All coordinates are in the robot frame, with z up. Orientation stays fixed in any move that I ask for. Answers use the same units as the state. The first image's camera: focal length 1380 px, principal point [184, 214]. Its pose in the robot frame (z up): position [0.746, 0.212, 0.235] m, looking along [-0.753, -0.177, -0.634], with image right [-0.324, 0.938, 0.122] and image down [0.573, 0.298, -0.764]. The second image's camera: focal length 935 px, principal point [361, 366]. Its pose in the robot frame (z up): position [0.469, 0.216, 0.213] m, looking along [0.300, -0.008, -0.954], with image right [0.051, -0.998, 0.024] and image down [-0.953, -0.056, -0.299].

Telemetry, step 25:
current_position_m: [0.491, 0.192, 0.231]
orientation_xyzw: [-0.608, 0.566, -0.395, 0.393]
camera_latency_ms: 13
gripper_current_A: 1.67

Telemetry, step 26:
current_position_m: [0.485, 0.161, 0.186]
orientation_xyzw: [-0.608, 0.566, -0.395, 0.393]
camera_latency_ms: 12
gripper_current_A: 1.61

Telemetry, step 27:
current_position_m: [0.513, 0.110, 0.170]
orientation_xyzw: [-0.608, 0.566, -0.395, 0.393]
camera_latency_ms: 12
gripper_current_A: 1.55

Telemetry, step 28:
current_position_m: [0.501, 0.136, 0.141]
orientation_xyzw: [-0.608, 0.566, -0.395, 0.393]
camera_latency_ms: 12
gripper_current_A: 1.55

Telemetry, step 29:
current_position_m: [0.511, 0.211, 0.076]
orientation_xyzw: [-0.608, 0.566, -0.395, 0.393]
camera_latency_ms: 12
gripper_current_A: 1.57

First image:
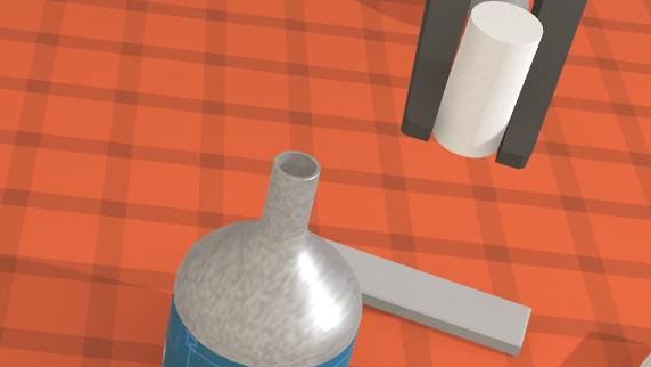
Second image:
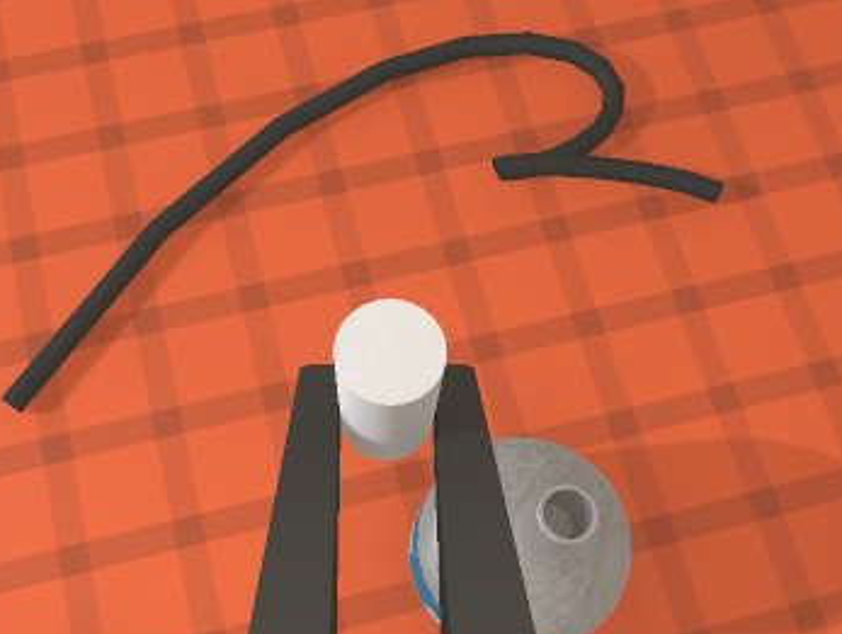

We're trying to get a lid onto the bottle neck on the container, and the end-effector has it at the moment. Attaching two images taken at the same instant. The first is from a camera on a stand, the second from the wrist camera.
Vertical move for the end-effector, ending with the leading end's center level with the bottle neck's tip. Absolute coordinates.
[0.511, 0.211, 0.050]
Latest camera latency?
12 ms
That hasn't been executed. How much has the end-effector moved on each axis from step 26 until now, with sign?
[0.026, 0.050, -0.110]
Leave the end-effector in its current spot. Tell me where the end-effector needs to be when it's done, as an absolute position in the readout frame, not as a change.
[0.511, 0.211, 0.076]
